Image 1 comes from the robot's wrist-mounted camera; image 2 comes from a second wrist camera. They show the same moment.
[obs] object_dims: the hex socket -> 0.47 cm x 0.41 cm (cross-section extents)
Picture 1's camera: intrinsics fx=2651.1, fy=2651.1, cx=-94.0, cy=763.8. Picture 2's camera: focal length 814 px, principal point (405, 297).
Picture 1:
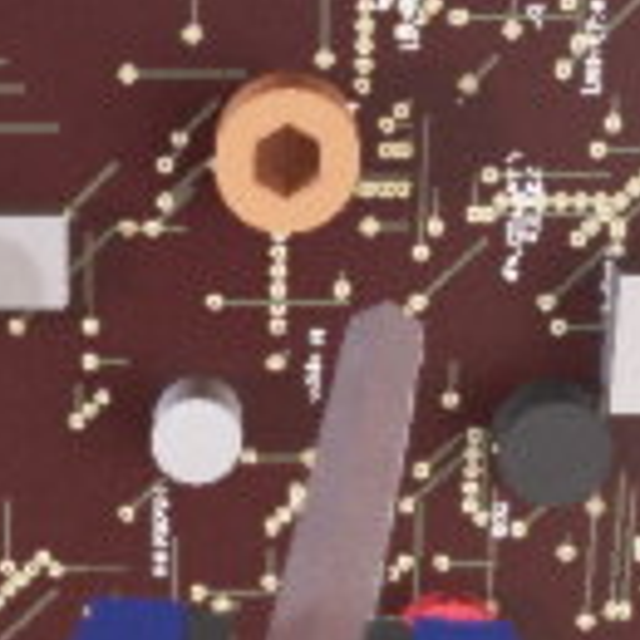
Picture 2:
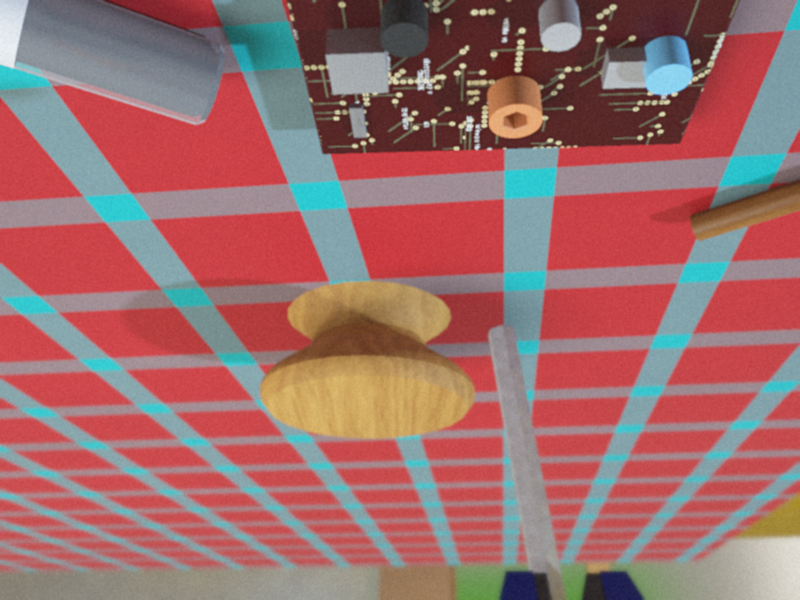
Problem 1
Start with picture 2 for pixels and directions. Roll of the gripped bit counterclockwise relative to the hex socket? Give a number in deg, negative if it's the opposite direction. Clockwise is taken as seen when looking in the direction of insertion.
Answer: -3
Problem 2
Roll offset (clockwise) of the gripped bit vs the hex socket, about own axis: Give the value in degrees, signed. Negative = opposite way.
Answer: 3
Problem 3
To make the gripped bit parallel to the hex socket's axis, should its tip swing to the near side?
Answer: Yes
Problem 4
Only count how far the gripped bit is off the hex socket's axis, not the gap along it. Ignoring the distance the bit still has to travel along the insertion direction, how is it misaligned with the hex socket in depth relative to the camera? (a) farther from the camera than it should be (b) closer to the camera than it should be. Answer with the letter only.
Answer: b
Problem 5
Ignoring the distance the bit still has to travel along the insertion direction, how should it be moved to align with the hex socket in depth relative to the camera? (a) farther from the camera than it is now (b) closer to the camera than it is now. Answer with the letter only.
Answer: a
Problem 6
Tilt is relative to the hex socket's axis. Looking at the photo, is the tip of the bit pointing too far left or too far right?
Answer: It's pointing too far left.
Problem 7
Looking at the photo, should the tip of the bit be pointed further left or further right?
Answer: It should be pointed further right.
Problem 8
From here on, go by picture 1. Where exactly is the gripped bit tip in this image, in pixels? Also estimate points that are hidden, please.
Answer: (385, 339)
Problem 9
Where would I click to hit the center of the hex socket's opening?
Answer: (287, 162)
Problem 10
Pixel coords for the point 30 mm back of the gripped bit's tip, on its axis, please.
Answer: (330, 588)
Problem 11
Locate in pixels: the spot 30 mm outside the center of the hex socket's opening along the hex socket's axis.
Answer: (291, 288)
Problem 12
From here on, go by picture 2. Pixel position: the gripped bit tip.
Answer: (500, 330)
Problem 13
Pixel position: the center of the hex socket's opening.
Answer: (515, 121)
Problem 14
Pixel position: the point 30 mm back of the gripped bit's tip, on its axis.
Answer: (538, 535)
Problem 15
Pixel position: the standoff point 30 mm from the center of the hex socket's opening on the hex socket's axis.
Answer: (527, 280)
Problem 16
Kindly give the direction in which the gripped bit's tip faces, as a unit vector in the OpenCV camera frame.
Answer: [-0.11, -0.87, 0.49]
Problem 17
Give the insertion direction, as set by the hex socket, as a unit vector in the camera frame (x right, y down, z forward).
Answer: [0.00, -0.90, 0.44]
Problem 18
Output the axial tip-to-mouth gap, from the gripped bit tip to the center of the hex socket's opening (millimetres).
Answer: 38.4 mm
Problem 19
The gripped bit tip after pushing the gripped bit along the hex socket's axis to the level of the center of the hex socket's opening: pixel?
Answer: (488, 121)
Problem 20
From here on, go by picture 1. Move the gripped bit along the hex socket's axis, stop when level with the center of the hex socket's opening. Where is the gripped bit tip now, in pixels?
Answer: (360, 166)
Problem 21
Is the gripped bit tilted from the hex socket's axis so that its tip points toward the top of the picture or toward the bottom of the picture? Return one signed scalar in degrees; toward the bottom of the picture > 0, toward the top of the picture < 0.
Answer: -3
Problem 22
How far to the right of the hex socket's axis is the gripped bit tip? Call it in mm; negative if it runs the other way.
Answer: 4.5
